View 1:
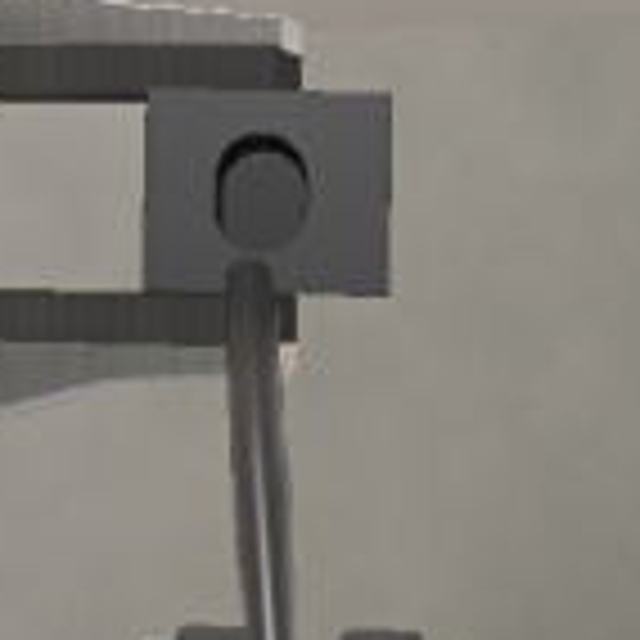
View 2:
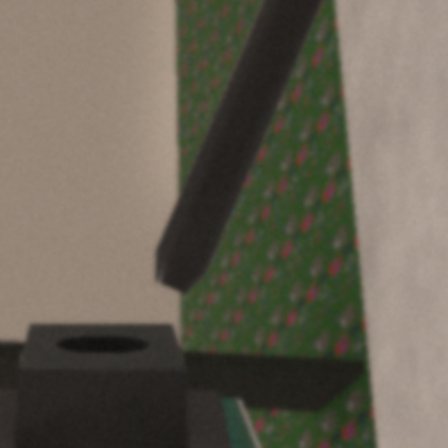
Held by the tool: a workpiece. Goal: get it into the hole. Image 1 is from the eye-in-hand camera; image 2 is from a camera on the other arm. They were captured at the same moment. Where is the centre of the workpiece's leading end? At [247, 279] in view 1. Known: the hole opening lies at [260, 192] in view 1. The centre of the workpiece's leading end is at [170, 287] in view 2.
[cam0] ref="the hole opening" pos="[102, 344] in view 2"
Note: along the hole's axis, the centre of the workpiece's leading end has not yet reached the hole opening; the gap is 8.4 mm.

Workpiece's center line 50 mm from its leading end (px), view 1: [262, 507]
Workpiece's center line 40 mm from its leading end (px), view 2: [281, 26]
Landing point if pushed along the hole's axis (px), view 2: [169, 346]
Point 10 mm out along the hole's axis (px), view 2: [103, 274]
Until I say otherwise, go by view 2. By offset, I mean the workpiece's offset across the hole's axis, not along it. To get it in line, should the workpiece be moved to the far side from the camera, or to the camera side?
To the far side from the camera, 0.7 mm.
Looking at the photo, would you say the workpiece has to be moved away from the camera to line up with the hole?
Yes
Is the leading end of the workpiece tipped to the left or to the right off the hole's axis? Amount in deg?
Left, 23.0°
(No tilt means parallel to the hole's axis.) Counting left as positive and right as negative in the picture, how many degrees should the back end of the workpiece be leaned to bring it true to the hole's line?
23.0°
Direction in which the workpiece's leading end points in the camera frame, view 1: [-0.03, -0.32, 0.95]
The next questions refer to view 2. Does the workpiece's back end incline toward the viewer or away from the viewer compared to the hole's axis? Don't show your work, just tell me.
Away
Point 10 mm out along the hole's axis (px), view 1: [259, 188]
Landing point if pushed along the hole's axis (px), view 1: [248, 279]
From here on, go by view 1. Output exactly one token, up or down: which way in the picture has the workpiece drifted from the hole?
down
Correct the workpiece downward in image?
No
